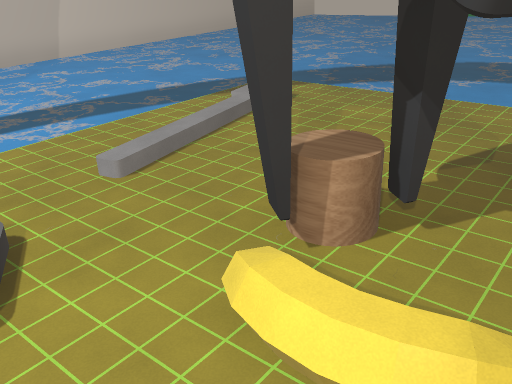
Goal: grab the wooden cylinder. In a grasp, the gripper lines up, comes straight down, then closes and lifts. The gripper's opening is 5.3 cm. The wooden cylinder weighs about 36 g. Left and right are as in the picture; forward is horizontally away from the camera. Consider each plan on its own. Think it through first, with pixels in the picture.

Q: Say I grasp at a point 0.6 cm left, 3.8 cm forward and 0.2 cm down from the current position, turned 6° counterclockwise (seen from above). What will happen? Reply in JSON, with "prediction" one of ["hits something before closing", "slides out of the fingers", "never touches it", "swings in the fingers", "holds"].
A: Open fingertips: [269, 185] and [362, 169]
Their height above the table: 1.4 cm
Way in: clear.
The fingers overlap it by 2.6 cm from their tips.
They meet a corner or a slope.
That's too steep for friction to hold.
Answer: {"prediction": "slides out of the fingers"}

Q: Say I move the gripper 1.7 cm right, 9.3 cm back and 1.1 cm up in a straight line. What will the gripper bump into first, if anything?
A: Path of the gripper's tip: [341, 204] to [469, 324]
Height above the table: 1.6 cm to 2.7 cm
After 4.8 cm, a finger hits the banana at [312, 272].
Answer: The banana
